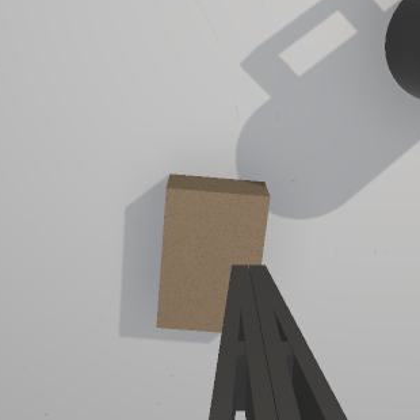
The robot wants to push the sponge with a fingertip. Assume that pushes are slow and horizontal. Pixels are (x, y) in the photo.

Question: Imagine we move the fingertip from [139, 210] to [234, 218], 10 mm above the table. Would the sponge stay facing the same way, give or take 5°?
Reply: No.

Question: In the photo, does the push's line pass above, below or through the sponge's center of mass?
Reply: Above it
